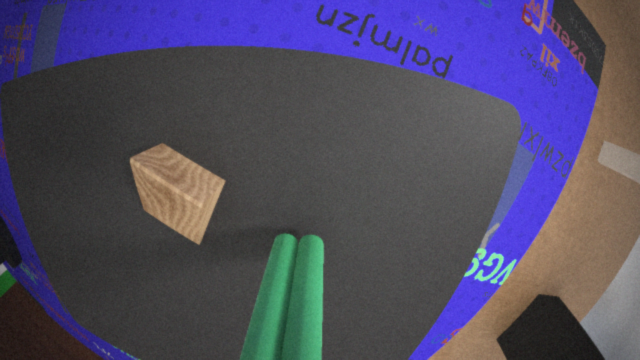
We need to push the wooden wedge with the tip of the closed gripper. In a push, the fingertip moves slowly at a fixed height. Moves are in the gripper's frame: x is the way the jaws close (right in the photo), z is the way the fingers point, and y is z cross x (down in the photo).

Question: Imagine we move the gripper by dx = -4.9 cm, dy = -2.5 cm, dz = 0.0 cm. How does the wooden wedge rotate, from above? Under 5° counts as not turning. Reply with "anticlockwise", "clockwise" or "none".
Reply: anticlockwise

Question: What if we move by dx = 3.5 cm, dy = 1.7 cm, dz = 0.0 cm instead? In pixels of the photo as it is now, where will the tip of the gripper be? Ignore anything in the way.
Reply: (369, 275)
